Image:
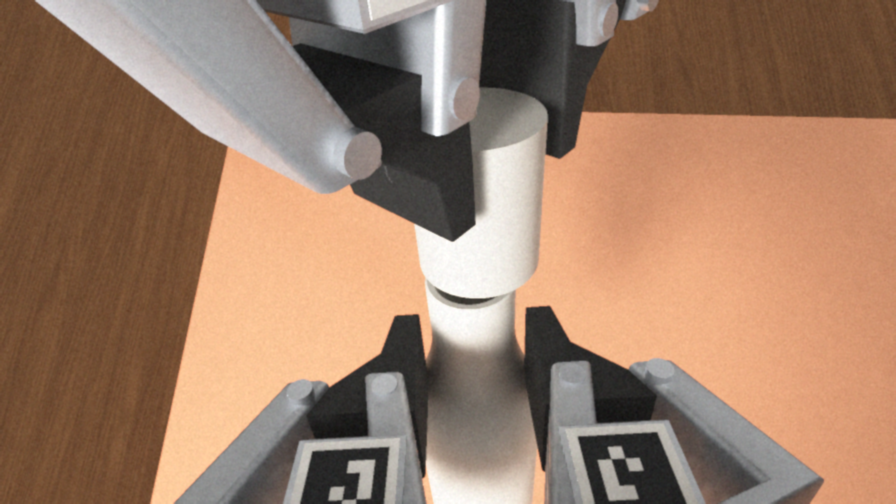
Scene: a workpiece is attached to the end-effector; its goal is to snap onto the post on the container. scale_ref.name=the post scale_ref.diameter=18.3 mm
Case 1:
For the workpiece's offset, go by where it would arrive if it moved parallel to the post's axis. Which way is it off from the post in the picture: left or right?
Right

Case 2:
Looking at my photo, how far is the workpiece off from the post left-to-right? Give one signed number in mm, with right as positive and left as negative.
+1.9 mm
